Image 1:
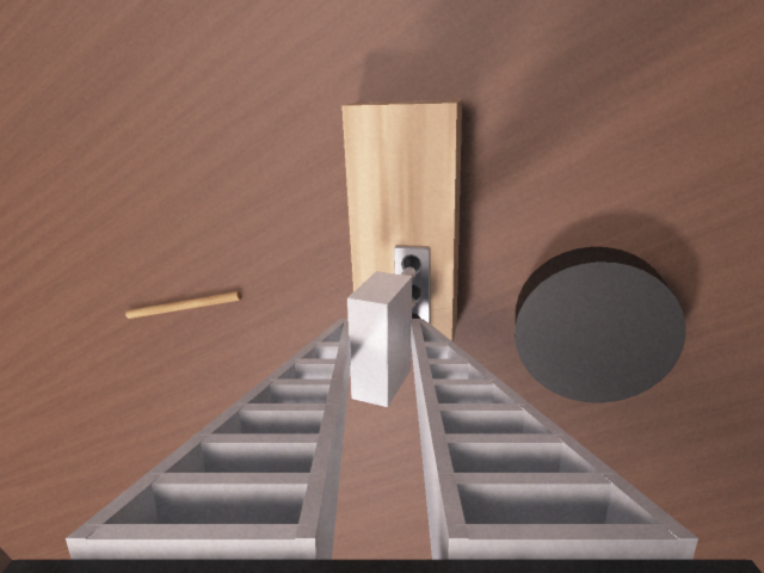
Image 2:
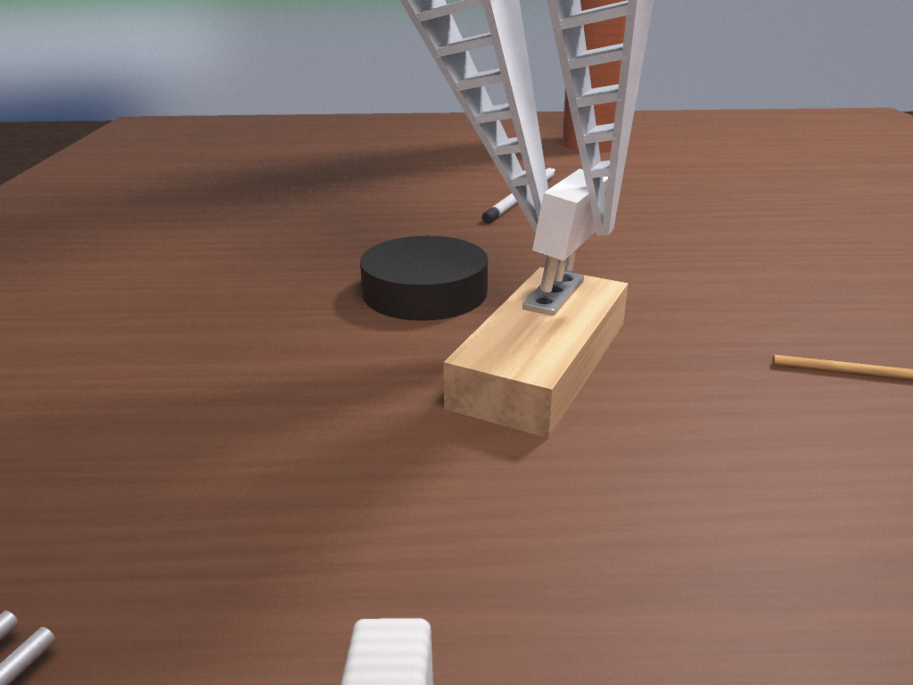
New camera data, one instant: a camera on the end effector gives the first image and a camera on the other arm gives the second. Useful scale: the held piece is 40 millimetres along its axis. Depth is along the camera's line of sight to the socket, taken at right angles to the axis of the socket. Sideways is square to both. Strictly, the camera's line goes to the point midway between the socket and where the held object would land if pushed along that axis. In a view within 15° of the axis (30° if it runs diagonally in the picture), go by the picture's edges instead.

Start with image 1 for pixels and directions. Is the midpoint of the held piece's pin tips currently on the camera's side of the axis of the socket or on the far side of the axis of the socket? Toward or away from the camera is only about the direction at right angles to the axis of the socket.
far side
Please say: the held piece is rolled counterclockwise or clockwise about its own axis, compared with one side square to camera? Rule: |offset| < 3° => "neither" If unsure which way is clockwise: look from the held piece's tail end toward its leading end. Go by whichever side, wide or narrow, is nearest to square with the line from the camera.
counterclockwise
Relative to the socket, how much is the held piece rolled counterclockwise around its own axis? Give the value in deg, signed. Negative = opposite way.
-2
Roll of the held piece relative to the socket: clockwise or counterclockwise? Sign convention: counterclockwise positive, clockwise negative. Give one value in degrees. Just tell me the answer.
-2
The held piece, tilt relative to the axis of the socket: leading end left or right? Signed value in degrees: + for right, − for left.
7
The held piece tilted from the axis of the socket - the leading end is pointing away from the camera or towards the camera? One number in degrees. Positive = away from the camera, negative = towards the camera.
-4
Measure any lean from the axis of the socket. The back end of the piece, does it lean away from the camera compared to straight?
Yes
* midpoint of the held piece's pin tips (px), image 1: [409, 302]
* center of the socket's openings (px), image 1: [411, 293]
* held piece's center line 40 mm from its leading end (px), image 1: [368, 354]
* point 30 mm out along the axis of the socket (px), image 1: [395, 329]
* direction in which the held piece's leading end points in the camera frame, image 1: [0.37, -0.38, 0.85]
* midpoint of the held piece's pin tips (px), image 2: [557, 278]
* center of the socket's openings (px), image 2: [554, 288]
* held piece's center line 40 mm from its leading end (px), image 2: [577, 185]
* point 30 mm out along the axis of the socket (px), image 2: [559, 218]
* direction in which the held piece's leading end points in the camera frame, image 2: [-0.13, 0.84, 0.52]
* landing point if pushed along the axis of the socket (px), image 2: [556, 286]
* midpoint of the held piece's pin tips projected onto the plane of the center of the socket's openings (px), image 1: [411, 298]
